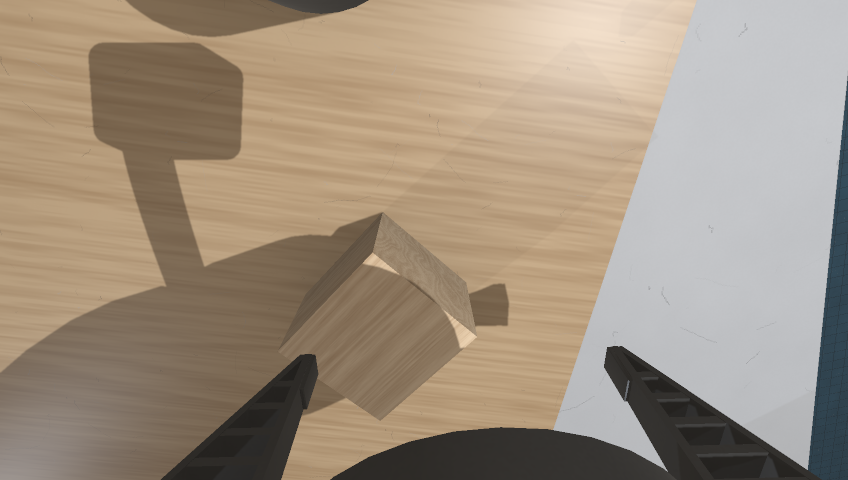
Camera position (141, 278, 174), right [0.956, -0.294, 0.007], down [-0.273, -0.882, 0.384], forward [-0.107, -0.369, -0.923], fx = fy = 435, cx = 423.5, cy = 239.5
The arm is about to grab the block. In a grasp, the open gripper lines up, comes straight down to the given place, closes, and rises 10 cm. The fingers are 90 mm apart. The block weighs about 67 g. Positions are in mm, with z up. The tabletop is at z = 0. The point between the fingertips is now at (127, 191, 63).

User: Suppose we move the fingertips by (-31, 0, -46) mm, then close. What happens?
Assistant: It's held firmly, and lifts cleanly.

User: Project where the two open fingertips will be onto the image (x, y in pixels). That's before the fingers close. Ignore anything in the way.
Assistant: (273, 311) and (488, 306)

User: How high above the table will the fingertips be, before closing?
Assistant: 17 mm

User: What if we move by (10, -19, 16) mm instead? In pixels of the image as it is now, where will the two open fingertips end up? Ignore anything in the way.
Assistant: (362, 441) and (669, 434)

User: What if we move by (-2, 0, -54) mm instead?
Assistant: (340, 284) and (551, 278)

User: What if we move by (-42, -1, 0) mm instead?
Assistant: (198, 396) and (476, 389)
